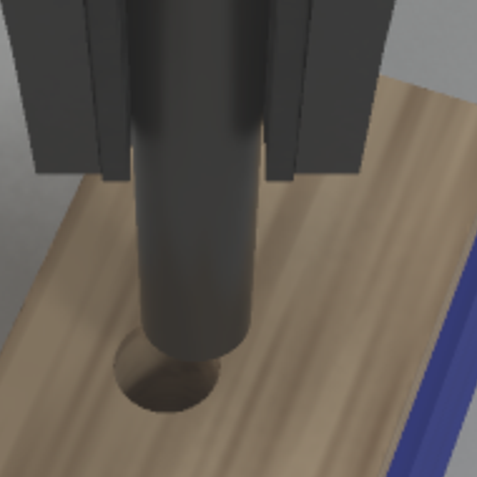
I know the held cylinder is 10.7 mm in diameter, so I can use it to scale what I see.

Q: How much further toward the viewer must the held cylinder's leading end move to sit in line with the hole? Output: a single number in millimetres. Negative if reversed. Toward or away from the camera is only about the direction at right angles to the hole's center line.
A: -0.5
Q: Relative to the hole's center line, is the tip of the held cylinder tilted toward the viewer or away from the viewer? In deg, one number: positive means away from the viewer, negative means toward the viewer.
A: -6
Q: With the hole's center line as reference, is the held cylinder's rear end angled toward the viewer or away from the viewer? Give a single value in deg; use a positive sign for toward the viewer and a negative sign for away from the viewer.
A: -6
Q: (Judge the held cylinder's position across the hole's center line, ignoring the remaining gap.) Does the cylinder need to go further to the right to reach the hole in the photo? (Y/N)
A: N
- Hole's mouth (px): [166, 365]
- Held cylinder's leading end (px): [195, 316]
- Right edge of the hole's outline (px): [220, 364]
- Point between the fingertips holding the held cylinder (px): [197, 127]
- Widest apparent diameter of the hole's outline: 107 px
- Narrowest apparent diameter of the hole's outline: 94 px
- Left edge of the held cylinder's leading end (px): [140, 317]
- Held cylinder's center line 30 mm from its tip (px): [197, 58]
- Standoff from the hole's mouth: 9.5 mm
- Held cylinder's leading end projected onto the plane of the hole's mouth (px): [195, 369]
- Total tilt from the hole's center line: 6 degrees
